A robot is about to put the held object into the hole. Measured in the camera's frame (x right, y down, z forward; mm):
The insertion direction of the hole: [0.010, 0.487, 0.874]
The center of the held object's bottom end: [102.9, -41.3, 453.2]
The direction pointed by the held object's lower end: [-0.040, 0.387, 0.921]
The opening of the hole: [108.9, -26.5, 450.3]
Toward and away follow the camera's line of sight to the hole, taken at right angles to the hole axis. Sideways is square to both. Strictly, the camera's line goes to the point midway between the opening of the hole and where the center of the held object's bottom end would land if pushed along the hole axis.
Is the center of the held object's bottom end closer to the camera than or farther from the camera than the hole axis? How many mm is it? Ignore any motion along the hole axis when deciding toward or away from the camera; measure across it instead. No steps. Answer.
farther, 11.1 mm
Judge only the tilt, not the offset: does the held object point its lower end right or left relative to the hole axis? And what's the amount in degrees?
left, 5 degrees
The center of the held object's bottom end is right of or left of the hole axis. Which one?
left
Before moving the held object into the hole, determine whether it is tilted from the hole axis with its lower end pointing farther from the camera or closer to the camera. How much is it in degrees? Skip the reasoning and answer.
farther, 5 degrees
